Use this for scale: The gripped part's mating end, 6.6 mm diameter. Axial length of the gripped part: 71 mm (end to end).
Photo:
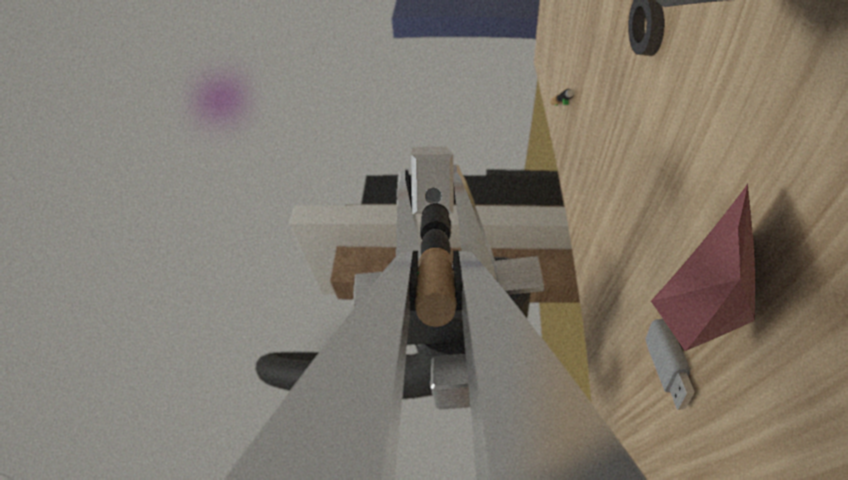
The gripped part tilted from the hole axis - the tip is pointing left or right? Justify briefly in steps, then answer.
Tip at (435, 210)
50 mm back along its center line: (435, 268)
If it were straight, that would be at (444, 255)
The difference has a component of 8.3 px left
At about 3.91 px/mm, that's 8.3 / 3.91 = 2.1 mm
Its rear end leans asin(2.1 / 50) = 2° that way, so its tip points right
Answer: Right
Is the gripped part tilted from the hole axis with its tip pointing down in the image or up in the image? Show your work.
Tip at (435, 210)
50 mm back along its center line: (435, 268)
If it were straight, that would be at (444, 255)
The difference has a component of 13.4 px down in the image
At about 3.69 px/mm, that's 13.4 / 3.69 = 3.6 mm
Its rear end leans asin(3.6 / 50) = 4° that way, so its tip points up in the image
Answer: Up
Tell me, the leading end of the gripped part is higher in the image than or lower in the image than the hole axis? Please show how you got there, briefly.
Tip at (435, 210), hole at (433, 196)
Gap along the axis ≈ 19.0 mm
Pushed straight in, it lands at (433, 200)
Its miss has a component of 4.2 px down in the image
Scale that way ≈ 2.45 px/mm
Offset = 4.2 / 2.45 = 1.7 mm
Answer: Lower
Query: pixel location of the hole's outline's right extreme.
(441, 195)
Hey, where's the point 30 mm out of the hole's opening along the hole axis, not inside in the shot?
(436, 213)
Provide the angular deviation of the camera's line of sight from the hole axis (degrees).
11°
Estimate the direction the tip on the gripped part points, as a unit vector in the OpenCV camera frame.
[0.02, -0.36, 0.93]
